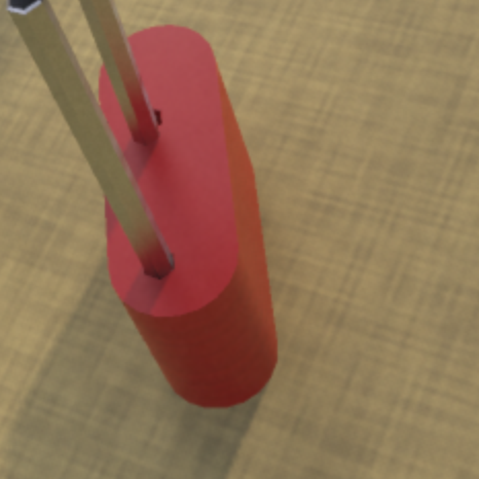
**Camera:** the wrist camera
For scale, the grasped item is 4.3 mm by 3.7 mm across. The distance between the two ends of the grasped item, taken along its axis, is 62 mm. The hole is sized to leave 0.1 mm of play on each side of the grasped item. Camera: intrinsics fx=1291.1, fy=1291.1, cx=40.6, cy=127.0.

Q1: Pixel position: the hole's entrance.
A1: (147, 119)
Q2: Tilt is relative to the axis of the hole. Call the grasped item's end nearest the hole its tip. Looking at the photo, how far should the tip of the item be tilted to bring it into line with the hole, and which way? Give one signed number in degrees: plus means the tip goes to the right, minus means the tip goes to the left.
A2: 2°
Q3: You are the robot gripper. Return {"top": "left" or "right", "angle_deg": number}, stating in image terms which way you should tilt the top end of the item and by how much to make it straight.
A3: {"top": "left", "angle_deg": 2}
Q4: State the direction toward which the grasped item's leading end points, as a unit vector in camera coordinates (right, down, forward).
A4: [0.27, 0.56, 0.79]
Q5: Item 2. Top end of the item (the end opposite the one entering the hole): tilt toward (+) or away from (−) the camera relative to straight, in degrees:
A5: 2°
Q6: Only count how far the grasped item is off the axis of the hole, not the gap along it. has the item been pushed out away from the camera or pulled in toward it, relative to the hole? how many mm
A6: pulled in toward the camera, 2.6 mm
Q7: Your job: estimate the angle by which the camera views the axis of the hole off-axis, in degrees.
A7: 38°
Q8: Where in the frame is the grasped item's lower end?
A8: (146, 134)
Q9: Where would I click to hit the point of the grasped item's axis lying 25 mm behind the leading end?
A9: (107, 29)
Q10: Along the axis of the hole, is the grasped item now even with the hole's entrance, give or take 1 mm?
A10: Yes
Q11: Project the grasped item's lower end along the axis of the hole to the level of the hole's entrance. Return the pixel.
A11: (146, 135)
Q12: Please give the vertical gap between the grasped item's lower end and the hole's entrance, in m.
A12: 0.0002 m
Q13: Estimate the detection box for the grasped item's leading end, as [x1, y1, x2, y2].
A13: [133, 123, 159, 146]
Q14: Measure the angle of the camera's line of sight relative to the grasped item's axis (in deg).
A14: 36°
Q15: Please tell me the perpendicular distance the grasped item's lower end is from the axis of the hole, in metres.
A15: 0.0028 m
